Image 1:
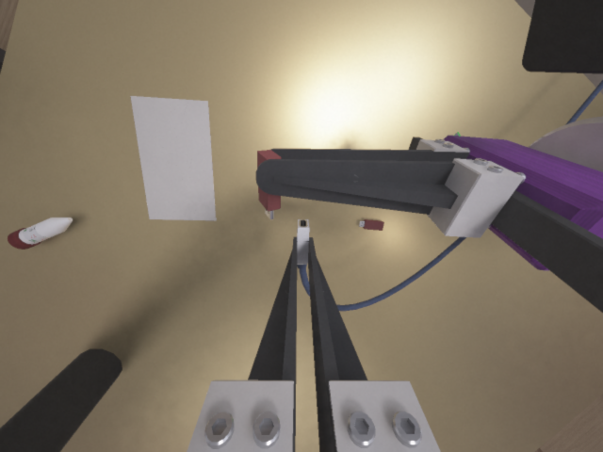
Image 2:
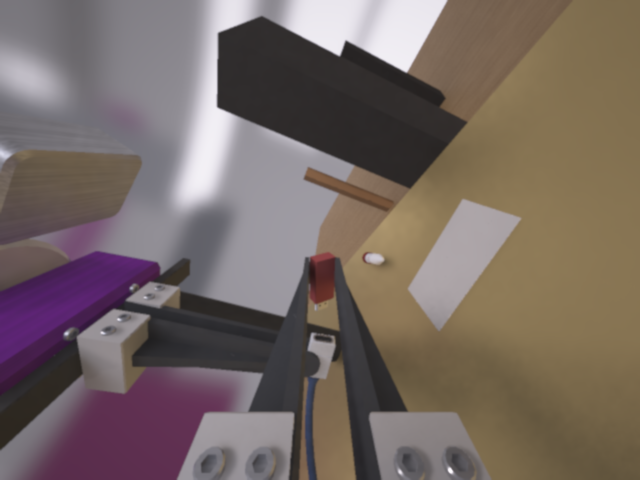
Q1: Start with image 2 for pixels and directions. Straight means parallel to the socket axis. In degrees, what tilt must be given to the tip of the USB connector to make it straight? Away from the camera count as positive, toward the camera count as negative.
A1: -4.9°

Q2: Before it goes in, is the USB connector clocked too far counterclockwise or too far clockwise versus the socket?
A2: counterclockwise

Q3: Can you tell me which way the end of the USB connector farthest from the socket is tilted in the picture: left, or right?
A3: Left

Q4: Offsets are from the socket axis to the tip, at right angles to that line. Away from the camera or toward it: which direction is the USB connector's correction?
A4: Toward the camera.

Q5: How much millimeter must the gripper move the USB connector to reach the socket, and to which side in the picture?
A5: 5.2 mm to the right

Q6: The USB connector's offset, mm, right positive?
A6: -5.2 mm

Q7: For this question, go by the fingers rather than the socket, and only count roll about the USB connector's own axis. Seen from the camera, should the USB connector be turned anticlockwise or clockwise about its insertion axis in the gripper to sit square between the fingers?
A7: Clockwise

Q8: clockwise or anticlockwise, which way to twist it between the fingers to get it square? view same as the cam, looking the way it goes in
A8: clockwise
